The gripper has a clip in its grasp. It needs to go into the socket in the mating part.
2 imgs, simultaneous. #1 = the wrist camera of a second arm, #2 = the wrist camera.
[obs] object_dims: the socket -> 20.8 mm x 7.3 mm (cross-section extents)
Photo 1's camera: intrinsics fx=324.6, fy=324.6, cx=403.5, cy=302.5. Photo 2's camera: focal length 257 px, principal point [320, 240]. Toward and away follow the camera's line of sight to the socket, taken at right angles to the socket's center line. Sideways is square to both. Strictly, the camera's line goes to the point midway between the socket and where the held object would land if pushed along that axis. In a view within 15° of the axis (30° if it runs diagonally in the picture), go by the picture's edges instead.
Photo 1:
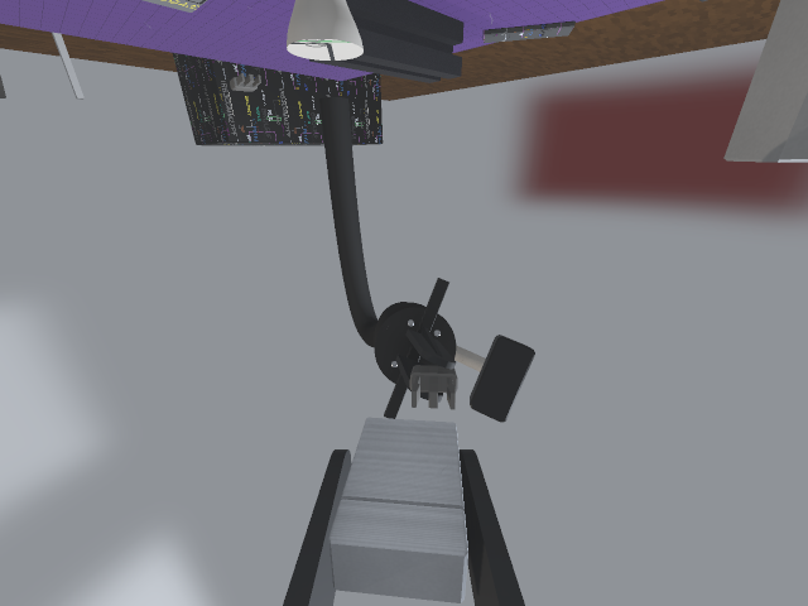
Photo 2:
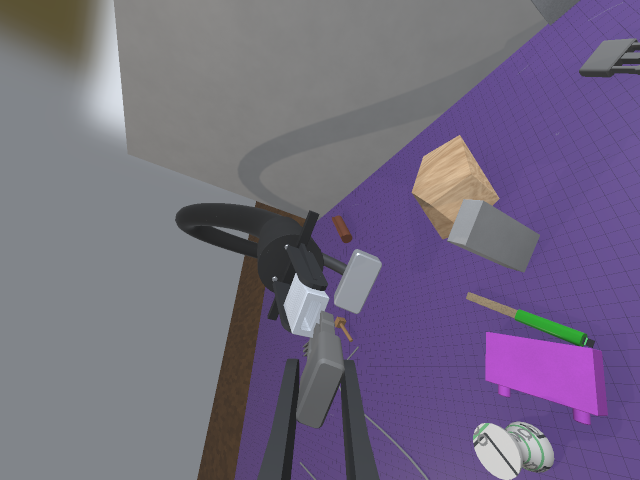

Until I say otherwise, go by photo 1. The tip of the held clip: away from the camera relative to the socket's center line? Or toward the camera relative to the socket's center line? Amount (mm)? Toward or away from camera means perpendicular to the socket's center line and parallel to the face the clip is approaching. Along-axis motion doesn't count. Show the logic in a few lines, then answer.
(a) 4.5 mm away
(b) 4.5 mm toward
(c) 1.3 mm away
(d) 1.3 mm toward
Photo 1: tip at [433, 400], socket at [410, 439]
Photo 2: tip at [321, 328], socket at [310, 315]
Let g be the gap along the axis, d the offset away from photo 1's camera, and s the offset to the right in photo 1
s ≈ 7.6 mm
In photo 1 it looks 16.1 mm out along the axis: 0.65 g - 0.76 d + 0.04 s = 16.1
In photo 2 it looks 1.9 mm across the axis (right is positive): -0.73 d + 0.68 s = 1.9
Solving: g = 29.5 mm, d = 4.5 mm
Answer: a

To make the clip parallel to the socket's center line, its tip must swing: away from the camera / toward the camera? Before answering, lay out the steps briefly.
Tip at [433, 400]
50 mm back along its center line: [433, 374]
If it were straight, that would be at [433, 348]
The difference has a component of 23.6 px away from the camera
At about 1.58 px/mm, that's 23.6 / 1.58 = 14.9 mm
Its rear end leans asin(14.9 / 50) = 17° that way, so its tip points toward the camera
Answer: Away

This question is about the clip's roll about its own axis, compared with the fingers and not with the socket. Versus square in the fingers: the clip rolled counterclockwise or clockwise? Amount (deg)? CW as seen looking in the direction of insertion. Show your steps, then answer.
Across its tip, its midline runs from [411, 399] to [455, 401]
Square in the fingers, that would run from [413, 392] to [453, 409]
So it's rolled about 20° clockwise
Answer: Clockwise, 20°

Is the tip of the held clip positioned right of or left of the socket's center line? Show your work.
Tip at [433, 400], socket at [410, 439]
Gap along the axis ≈ 29.5 mm
Pushed straight in, it lands at [432, 452]
Its miss has a component of 23.0 px right
Scale that way ≈ 3.02 px/mm
Offset = 23.0 / 3.02 = 7.6 mm
Answer: Right

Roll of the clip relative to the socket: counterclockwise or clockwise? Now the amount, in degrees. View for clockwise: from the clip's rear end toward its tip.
Clockwise, 1°

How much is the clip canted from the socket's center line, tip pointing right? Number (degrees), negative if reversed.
-1

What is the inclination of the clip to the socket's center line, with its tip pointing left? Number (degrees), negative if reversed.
1
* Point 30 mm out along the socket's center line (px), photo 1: [415, 389]
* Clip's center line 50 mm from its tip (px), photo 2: [320, 394]
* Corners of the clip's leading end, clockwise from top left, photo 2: [321, 310], [333, 314], [320, 345], [308, 341]
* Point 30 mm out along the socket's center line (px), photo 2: [324, 343]
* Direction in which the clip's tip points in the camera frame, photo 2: [0.01, -0.09, 1.00]
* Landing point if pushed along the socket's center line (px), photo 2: [308, 303]
